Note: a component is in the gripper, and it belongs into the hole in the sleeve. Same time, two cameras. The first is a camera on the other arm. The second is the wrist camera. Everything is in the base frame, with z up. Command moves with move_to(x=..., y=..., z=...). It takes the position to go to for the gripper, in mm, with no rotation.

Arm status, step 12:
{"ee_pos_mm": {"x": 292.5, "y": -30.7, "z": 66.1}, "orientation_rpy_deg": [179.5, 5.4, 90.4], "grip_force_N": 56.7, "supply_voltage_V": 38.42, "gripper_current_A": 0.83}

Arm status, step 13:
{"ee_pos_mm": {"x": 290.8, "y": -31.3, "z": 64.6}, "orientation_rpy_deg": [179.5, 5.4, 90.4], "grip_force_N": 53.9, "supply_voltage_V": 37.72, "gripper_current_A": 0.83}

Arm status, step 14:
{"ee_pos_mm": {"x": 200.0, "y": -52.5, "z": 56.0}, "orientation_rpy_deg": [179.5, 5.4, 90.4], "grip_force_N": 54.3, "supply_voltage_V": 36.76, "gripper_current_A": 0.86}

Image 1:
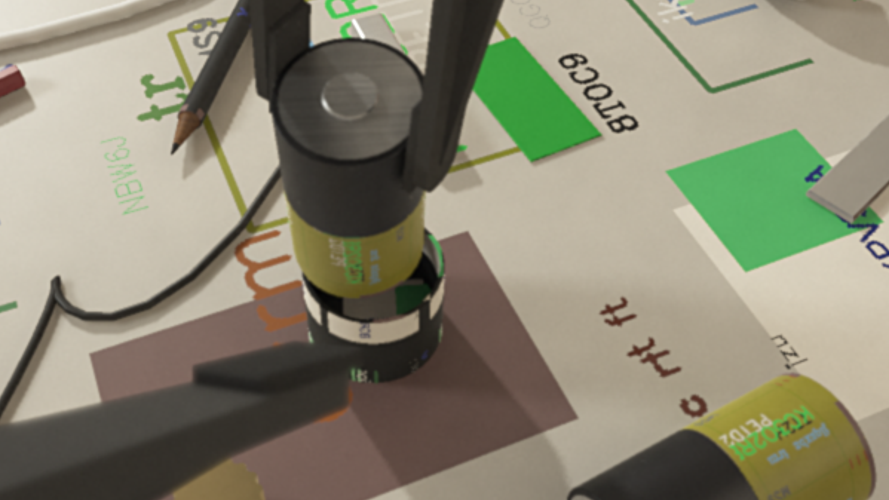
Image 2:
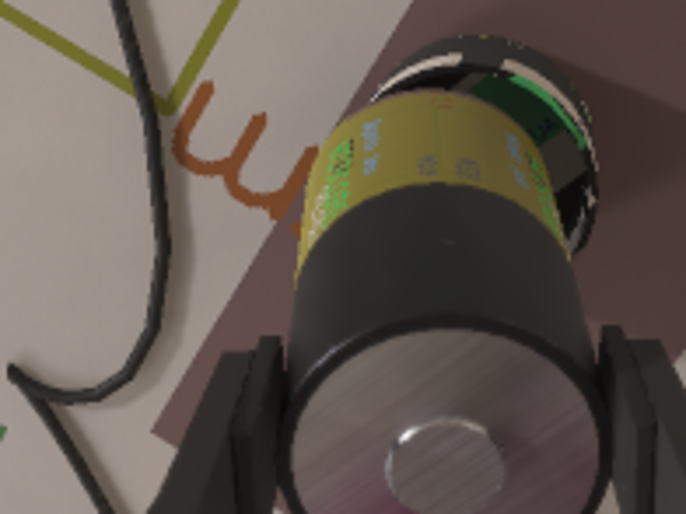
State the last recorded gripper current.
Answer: 0.86 A
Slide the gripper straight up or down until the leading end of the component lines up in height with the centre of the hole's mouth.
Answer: move_to(x=200.0, y=-52.5, z=49.5)
